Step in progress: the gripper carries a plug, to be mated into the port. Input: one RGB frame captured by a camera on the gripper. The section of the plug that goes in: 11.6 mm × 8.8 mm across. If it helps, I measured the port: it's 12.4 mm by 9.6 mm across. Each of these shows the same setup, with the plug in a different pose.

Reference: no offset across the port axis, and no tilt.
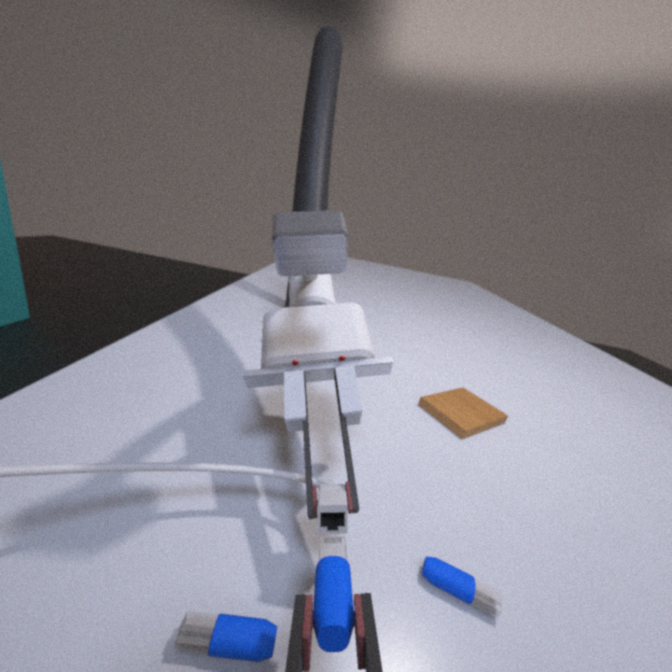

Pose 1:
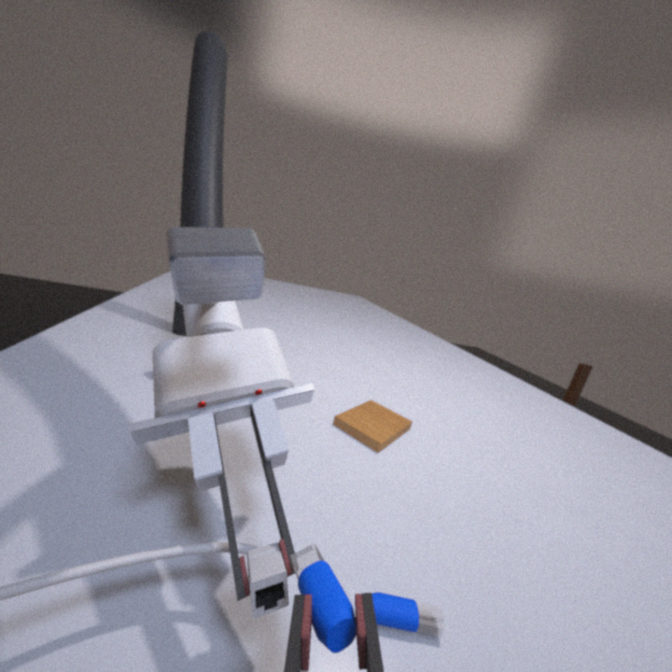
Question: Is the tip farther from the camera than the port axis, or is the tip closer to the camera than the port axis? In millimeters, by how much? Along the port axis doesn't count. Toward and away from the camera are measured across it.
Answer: closer, 8 mm

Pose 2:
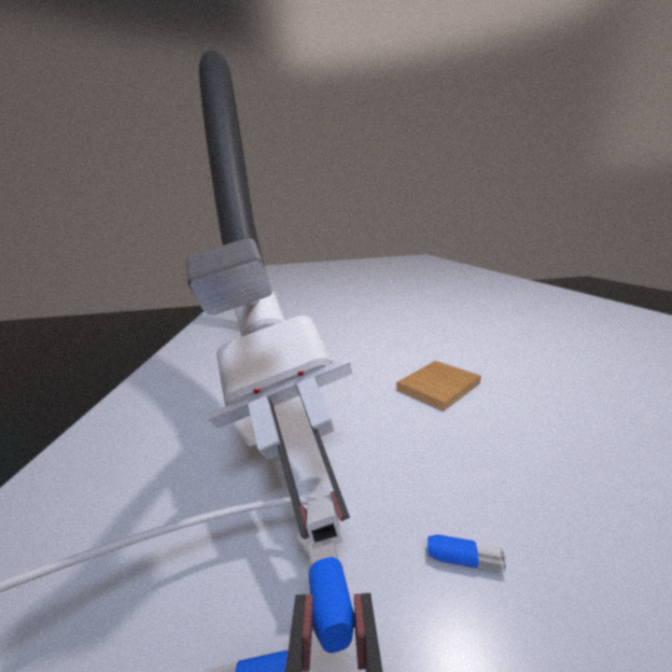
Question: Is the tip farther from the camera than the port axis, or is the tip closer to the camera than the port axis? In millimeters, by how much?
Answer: closer, 7 mm

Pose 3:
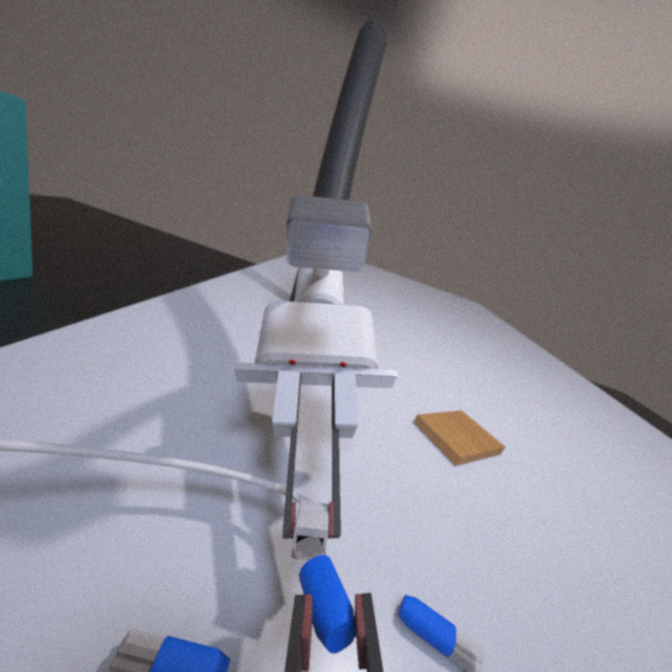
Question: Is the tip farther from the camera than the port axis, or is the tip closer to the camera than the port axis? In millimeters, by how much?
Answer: closer, 2 mm

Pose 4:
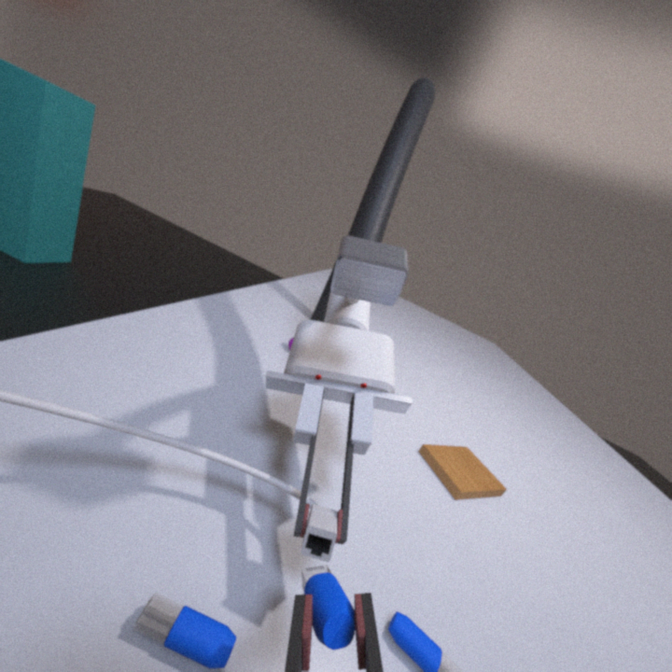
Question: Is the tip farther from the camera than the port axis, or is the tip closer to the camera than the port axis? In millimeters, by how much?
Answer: farther, 2 mm

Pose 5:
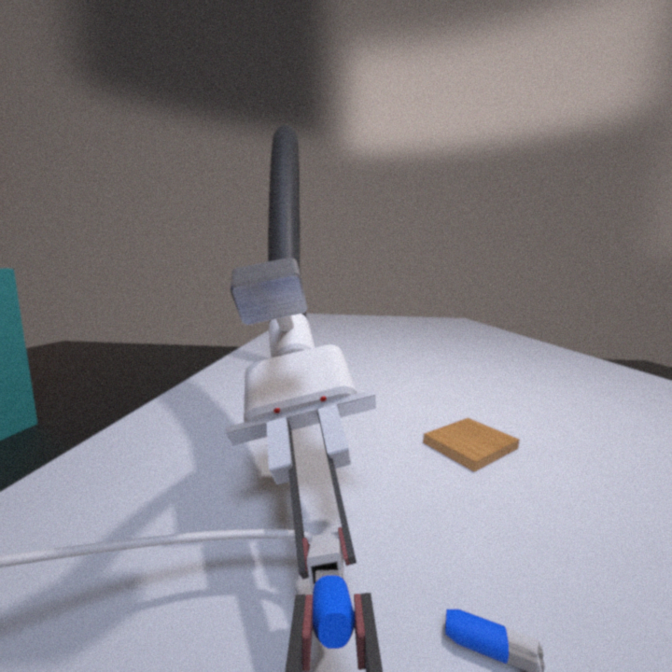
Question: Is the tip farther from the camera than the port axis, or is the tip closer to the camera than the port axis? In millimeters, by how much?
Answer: closer, 1 mm
